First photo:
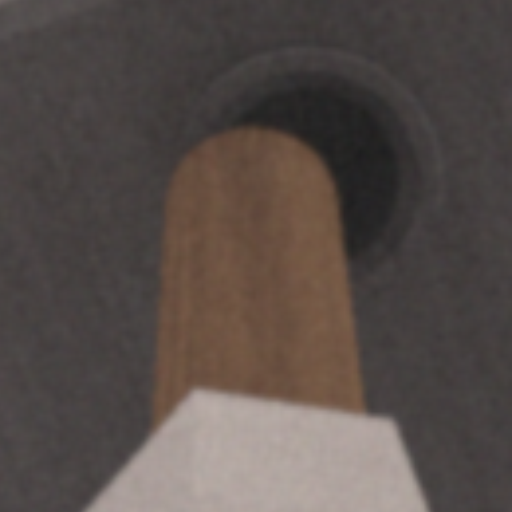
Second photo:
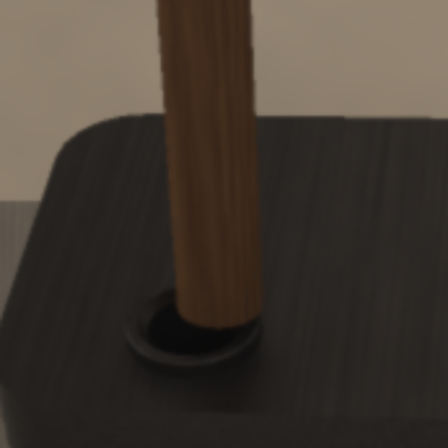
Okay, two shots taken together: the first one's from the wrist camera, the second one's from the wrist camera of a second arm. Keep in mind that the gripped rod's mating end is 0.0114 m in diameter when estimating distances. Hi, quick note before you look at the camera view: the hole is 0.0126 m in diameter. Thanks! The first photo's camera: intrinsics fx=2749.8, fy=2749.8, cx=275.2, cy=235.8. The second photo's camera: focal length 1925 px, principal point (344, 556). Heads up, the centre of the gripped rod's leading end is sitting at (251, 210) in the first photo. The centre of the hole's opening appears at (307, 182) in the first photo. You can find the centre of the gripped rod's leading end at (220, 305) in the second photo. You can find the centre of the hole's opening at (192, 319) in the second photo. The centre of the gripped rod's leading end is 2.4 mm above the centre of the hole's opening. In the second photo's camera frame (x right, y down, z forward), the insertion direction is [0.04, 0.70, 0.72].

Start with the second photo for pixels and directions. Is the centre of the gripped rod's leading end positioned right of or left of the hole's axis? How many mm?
Right, 3.9 mm
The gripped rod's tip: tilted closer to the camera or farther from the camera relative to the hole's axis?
Closer
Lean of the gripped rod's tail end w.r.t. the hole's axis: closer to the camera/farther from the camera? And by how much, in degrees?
Farther, 7°
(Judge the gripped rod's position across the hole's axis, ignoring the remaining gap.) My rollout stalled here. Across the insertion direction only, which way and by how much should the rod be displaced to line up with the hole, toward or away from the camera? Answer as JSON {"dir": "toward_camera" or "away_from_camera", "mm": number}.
{"dir": "away_from_camera", "mm": 0.7}
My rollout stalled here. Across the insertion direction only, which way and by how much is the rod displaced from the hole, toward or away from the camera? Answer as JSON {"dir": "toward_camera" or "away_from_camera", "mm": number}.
{"dir": "toward_camera", "mm": 0.7}
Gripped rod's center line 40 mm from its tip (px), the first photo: (259, 442)
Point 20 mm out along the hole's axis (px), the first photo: (308, 238)
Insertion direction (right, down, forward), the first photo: [0.01, -0.19, 0.98]
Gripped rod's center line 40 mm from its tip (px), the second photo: (204, 21)
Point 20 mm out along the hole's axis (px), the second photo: (177, 197)
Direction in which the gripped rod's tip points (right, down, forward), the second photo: [0.01, 0.78, 0.62]
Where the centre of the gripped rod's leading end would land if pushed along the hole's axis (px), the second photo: (222, 319)
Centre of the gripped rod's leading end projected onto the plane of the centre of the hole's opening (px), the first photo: (252, 204)
